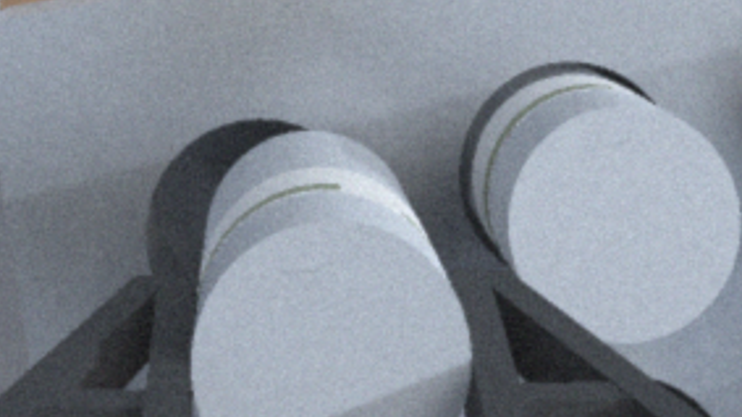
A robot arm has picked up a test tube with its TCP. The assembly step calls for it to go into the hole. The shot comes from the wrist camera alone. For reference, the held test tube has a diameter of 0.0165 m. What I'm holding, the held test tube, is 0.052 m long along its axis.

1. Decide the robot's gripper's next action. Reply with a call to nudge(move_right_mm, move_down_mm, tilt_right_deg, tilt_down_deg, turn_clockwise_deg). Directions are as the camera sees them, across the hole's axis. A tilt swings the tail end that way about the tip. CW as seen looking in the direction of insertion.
nudge(-4.1, 0.2, 0, 0, 0)

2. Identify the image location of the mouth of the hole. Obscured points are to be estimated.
[258, 232]

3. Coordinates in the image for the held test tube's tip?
[309, 232]

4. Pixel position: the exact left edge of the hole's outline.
[145, 233]

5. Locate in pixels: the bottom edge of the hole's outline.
[258, 346]

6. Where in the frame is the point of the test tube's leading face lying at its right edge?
[400, 231]

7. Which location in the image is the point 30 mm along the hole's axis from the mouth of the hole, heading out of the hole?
[261, 296]

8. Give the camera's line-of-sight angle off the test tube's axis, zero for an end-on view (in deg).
8

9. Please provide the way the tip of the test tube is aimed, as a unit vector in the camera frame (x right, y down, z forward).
[-0.08, 0.08, 0.99]

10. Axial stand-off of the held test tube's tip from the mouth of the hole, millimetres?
Unclear from nearly end-on: probably 0 to 9 mm. A side view would settle it.

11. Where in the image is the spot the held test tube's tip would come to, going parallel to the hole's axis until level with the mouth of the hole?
[308, 229]
